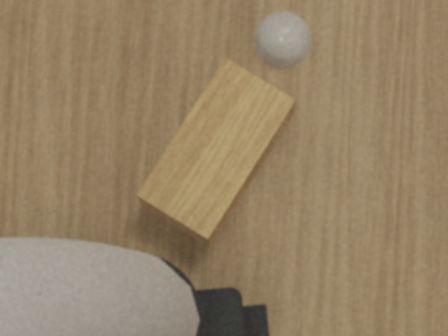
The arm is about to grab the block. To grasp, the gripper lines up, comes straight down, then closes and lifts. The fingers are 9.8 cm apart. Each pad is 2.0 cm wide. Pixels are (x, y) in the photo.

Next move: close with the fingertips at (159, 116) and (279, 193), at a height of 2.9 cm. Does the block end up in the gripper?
Yes.
